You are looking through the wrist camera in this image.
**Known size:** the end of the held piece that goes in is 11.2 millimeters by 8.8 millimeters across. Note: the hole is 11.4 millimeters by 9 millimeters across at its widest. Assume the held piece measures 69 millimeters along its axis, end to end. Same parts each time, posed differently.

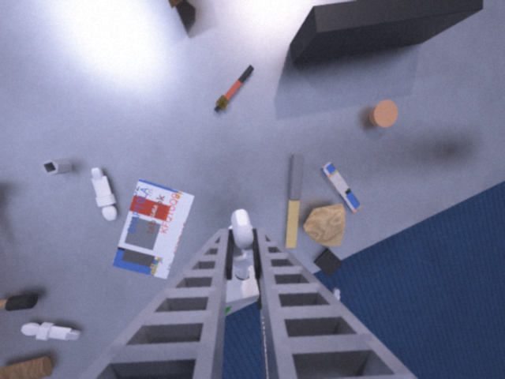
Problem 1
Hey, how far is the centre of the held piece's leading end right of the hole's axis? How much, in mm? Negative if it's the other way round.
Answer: 0

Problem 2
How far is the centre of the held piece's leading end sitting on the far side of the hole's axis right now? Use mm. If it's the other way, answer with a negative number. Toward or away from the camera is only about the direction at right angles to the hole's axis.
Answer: 0

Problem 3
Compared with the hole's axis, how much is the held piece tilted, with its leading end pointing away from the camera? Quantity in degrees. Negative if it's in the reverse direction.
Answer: 0
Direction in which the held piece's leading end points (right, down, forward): [-0.02, 0.62, 0.78]

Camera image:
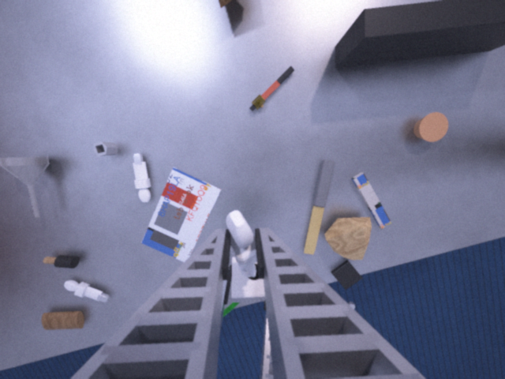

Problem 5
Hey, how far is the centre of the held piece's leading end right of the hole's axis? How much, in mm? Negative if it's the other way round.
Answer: -4

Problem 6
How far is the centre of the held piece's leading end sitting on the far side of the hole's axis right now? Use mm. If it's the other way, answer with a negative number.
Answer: 0

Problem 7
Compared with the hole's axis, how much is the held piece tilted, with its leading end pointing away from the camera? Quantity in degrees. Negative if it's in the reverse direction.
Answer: 0
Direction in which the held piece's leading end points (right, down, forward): [0.06, 0.61, 0.79]

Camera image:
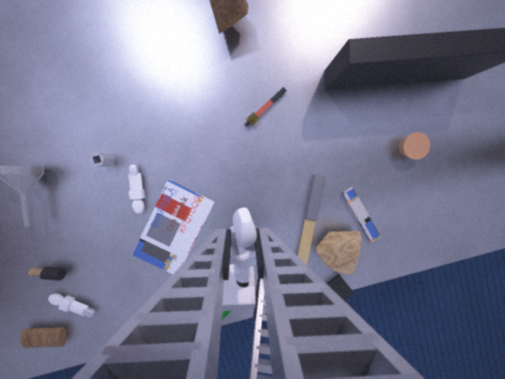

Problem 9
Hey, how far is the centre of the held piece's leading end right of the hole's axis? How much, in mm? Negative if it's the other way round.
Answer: -1

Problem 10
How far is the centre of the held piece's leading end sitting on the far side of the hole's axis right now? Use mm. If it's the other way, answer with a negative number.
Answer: -2

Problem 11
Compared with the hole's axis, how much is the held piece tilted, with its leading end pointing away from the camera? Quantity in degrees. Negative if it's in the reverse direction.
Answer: 0
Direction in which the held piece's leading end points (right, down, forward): [-0.05, 0.67, 0.74]
